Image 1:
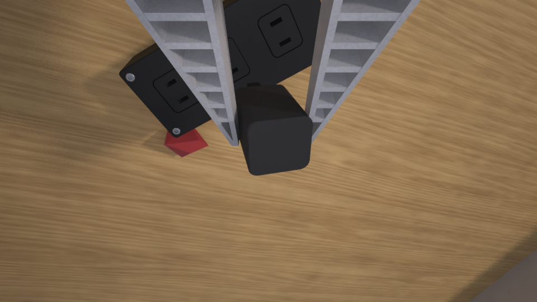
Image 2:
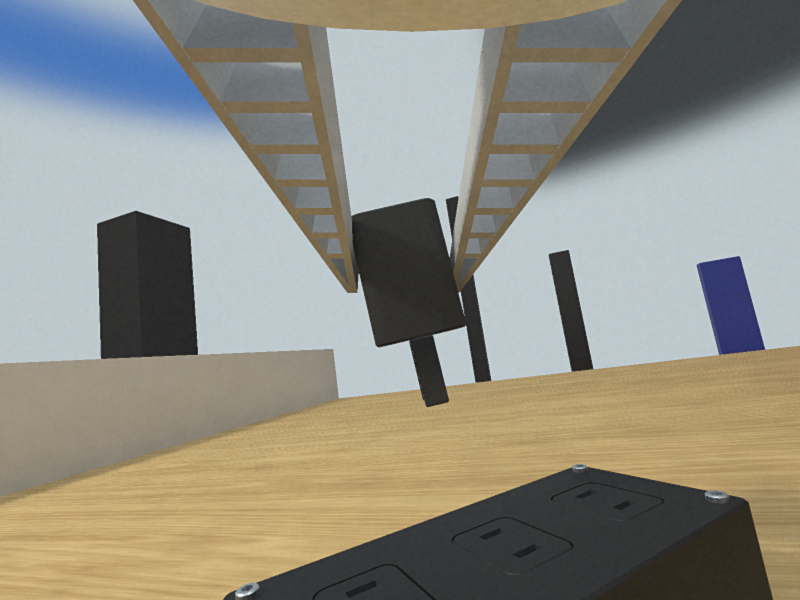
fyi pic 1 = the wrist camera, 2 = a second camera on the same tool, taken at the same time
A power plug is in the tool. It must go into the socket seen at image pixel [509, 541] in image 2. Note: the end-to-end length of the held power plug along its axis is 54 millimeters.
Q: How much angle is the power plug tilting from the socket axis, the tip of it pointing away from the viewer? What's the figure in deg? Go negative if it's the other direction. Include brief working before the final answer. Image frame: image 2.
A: If it were straight, the power plug would be seen about 84° from end-on
It's seen about 81° from end-on
Its tail end leans 84 - 81 = 3° toward the viewer, so its tip points away from the viewer
Answer: +3
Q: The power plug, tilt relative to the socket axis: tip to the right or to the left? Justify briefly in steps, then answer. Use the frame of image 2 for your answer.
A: Tip at (435, 401)
50 mm back along its center line: (394, 232)
If it were straight, that would be at (410, 231)
The difference has a component of 15.1 px to the left
At about 3.37 px/mm, that's 15.1 / 3.37 = 4.5 mm
Its tail end leans asin(4.5 / 50) = 5° that way, so its tip points to the right
Answer: right
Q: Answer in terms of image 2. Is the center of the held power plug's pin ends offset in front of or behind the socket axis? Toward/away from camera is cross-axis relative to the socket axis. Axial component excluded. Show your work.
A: Image 2: tip at (435, 401), socket at (509, 541)
Image 1: tip at (253, 95), socket at (227, 62)
Let g be the gap along the axis, d the offset away from image 2's camera, and s the offset to the right in image 2
s ≈ -13.4 mm
In image 2 it looks 34.5 mm out along the axis: 0.91 g + 0.4 d + 0.02 s = 34.5
In image 1 it looks 16.7 mm out along the axis: 0.29 g + 0.95 d - 0.1 s = 16.7
Solving: g = 35.9 mm, d = 5.2 mm
Answer: behind
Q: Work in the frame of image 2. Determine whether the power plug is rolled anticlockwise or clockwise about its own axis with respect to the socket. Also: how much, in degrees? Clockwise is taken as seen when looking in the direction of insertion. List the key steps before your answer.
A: Across its tip, its midline runs from (424, 404) to (446, 398)
Matched to the socket, that would run from (426, 404) to (444, 398)
So it's rolled about 27° clockwise
Answer: 27° clockwise
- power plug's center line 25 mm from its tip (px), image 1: (263, 115)
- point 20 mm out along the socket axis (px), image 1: (227, 73)
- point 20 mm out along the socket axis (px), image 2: (495, 459)
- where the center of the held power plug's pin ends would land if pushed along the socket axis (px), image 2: (455, 537)
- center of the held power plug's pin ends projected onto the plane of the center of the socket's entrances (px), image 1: (248, 73)
